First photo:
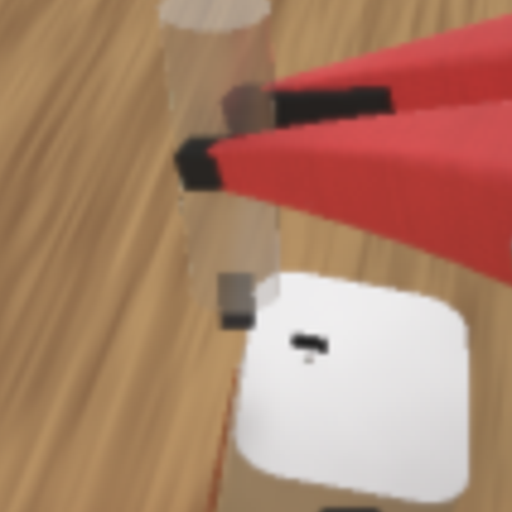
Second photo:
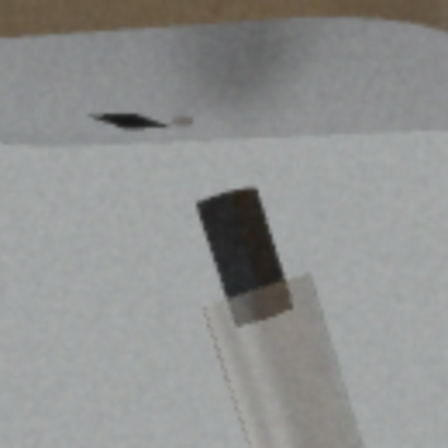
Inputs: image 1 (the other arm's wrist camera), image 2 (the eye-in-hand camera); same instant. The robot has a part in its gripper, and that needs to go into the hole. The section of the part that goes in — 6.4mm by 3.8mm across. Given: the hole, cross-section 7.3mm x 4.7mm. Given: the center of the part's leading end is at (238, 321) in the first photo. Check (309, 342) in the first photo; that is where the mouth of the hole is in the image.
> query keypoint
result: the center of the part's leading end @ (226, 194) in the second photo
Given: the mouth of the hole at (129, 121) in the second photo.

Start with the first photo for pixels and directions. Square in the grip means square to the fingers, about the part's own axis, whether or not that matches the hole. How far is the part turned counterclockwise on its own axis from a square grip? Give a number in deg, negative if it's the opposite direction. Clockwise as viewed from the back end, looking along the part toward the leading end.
21.9

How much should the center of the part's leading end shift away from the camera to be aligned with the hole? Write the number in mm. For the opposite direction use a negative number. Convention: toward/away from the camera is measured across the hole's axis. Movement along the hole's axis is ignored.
4.1

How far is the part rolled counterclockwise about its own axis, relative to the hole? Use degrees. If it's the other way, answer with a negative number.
5.4

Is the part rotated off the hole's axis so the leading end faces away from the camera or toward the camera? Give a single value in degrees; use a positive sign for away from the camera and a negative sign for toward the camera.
15.9

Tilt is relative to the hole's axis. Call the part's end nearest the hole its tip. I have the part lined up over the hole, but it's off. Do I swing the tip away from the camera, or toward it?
Toward the camera.

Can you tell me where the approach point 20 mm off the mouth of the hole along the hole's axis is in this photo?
(329, 261)

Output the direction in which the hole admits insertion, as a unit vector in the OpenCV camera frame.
[-0.08, 0.67, 0.74]

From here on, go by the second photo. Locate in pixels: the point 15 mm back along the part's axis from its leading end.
(272, 340)

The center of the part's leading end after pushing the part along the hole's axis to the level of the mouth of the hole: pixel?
(225, 144)

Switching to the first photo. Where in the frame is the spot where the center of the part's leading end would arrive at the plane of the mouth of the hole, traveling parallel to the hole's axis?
(234, 340)
